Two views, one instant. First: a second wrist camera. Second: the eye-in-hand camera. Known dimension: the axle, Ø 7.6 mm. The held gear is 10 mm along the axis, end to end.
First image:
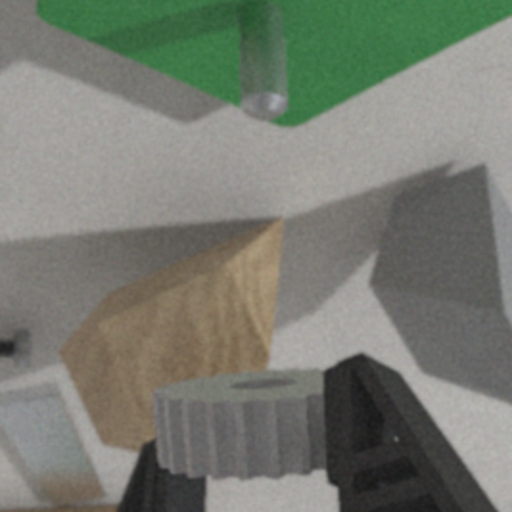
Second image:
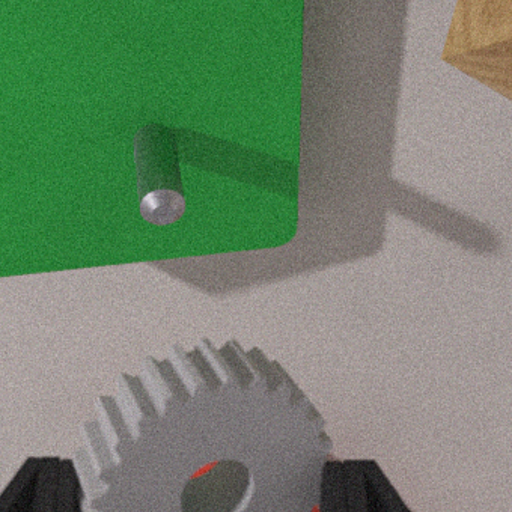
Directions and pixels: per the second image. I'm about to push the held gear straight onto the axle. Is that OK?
No. Tilt the held gear's rear end 14° to the left and 16° away from the viewer, pivoting on its leading end. Shift the held gear 0.002 m toward the viewer. Then guide it straight on.
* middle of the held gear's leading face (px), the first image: (263, 383)
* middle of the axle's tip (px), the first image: (264, 115)
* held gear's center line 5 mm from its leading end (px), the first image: (266, 419)
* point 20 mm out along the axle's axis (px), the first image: (268, 227)
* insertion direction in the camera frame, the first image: [-0.03, -0.96, 0.29]
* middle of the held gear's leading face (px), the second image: (191, 447)
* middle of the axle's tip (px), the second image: (163, 214)
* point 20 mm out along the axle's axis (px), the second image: (174, 300)
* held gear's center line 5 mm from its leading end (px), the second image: (204, 470)
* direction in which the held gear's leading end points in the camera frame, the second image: [-0.36, -0.29, 0.89]
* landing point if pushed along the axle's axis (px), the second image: (163, 224)
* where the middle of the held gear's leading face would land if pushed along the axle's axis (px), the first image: (255, 109)
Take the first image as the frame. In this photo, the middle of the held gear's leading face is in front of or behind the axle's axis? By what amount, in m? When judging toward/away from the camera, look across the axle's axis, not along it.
in front, 0.002 m
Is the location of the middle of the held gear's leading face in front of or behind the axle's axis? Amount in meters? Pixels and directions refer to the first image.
in front, 0.002 m
